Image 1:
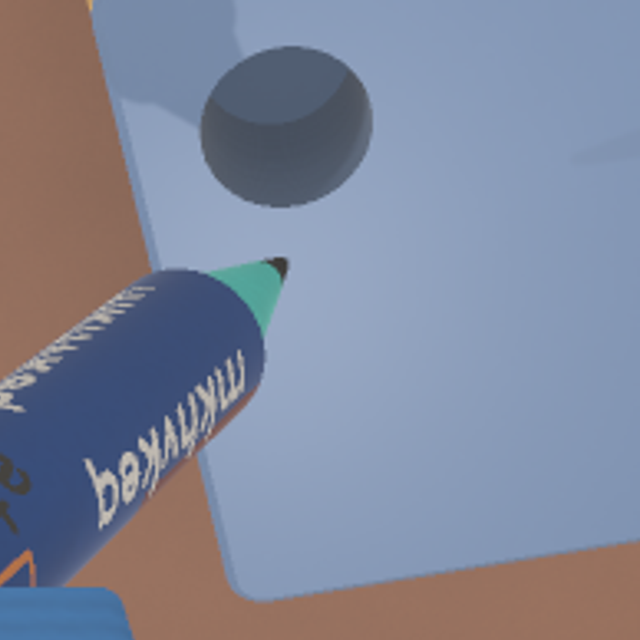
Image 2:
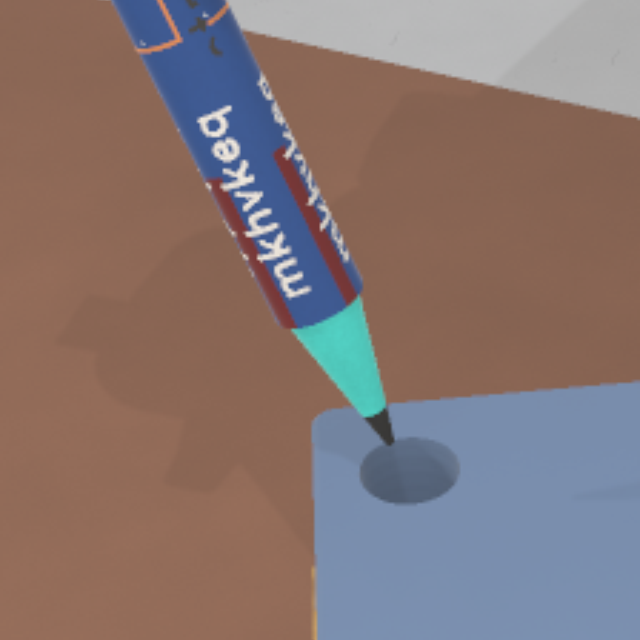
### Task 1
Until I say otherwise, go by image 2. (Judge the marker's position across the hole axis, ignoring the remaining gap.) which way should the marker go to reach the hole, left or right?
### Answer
right
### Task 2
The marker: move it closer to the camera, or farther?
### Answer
Farther
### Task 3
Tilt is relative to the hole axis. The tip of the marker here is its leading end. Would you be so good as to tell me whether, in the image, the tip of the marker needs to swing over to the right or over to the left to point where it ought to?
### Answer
It needs to swing 18° over to the left.
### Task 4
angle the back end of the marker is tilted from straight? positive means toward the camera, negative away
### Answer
-10°
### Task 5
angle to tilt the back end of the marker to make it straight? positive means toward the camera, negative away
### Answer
+10°
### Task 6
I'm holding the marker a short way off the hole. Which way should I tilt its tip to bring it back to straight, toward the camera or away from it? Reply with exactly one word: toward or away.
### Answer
away
